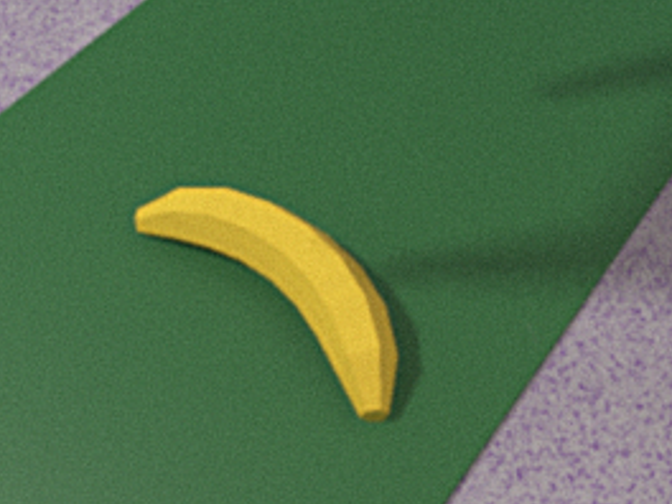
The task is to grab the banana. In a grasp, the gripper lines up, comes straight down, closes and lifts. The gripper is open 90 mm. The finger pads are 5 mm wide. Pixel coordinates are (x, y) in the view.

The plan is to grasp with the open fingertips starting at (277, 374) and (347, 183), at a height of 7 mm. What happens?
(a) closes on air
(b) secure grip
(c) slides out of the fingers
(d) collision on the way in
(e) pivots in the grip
b
